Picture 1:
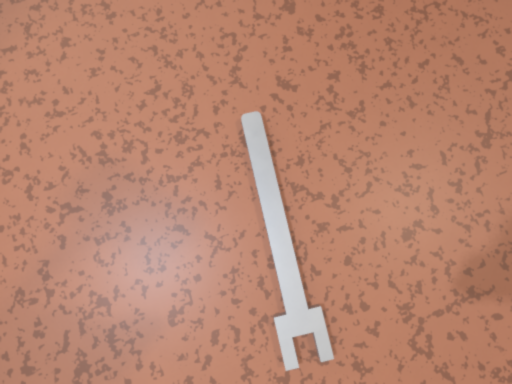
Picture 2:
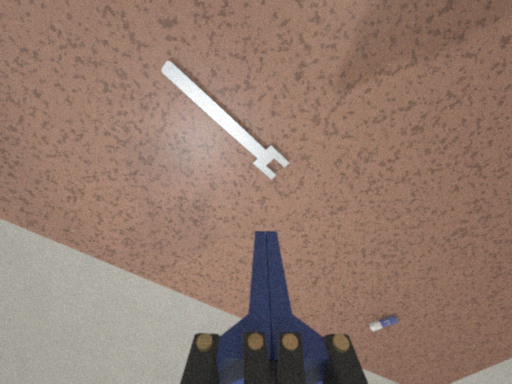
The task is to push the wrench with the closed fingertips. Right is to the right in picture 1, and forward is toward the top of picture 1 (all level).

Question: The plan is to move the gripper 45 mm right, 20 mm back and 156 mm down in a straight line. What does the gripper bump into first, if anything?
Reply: Nothing
